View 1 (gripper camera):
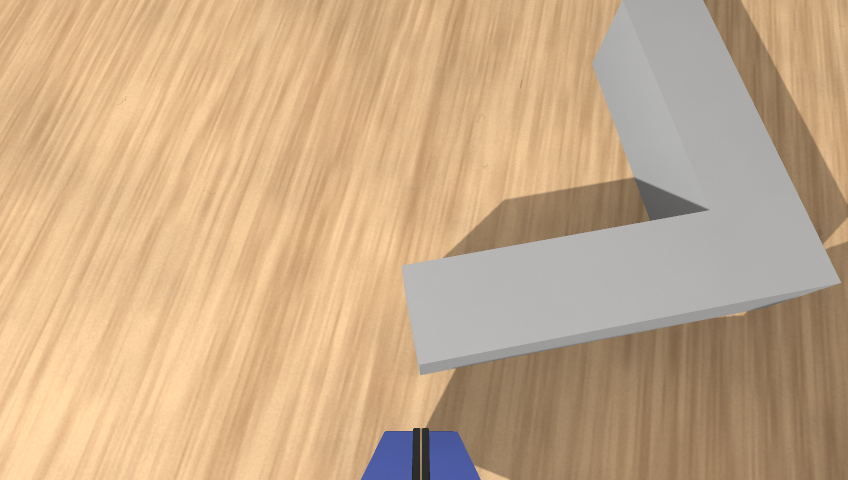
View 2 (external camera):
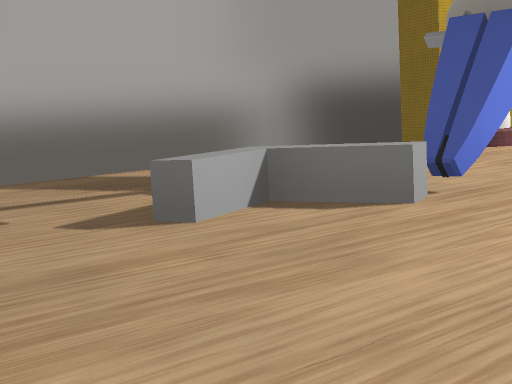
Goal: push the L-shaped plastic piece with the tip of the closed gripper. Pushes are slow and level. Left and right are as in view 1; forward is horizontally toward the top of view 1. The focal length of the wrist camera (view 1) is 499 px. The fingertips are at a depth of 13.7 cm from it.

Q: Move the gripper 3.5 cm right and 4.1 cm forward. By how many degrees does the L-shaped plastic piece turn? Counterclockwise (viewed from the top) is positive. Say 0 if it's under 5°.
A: -13

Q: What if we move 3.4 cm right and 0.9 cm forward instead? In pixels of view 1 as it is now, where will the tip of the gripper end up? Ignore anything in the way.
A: (541, 412)

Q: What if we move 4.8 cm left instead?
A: (247, 446)

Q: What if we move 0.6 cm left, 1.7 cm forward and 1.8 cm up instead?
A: (397, 375)
